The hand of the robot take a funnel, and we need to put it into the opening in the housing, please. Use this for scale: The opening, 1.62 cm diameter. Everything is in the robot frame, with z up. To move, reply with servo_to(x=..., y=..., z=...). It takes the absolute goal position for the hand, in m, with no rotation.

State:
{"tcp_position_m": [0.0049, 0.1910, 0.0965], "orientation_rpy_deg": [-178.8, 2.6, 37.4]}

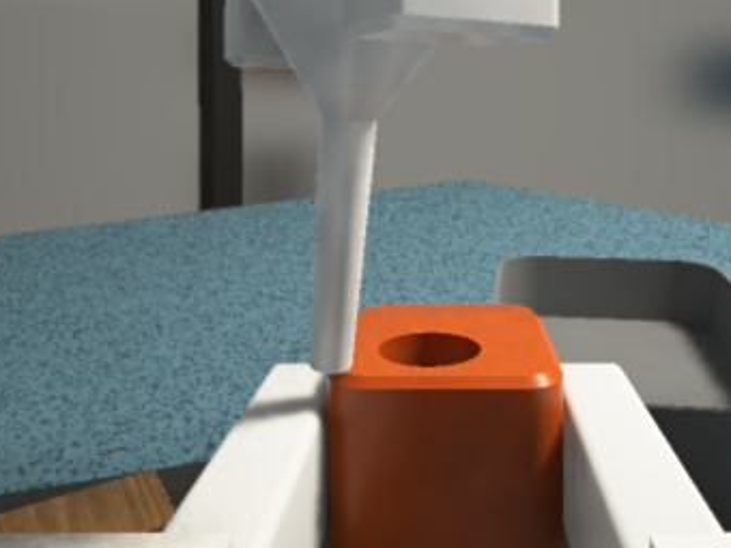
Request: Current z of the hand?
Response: 0.0965 m
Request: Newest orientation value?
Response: [-178.8, 2.6, 37.4]
